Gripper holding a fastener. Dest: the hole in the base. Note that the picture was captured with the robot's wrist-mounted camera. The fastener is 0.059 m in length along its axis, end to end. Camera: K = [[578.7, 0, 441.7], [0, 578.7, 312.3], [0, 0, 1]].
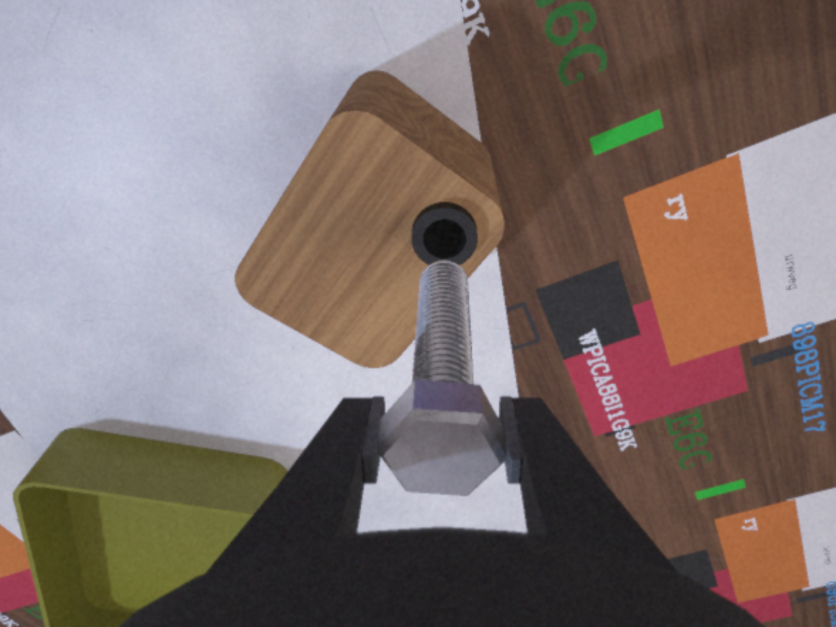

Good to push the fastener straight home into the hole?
No. Shift the fastener 1.5 mm away from the camera. Then push it straight in.
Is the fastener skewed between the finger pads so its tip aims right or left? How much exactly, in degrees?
right, 1 degree
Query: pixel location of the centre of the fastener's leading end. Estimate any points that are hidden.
(444, 280)
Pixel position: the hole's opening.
(444, 239)
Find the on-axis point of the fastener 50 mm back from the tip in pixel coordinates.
(442, 420)
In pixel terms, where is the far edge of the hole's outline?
(444, 258)
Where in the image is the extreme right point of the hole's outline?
(466, 239)
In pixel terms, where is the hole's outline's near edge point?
(444, 219)
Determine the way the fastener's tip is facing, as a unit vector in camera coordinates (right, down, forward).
[0.01, -0.53, 0.85]
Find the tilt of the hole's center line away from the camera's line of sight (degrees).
25 degrees
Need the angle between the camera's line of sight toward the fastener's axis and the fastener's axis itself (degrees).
29 degrees
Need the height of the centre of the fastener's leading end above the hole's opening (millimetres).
26.6 mm
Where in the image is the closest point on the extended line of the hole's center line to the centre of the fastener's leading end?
(444, 285)
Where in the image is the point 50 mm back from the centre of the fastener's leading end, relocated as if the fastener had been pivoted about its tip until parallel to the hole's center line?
(444, 421)
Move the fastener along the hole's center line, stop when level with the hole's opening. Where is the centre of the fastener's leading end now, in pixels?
(444, 234)
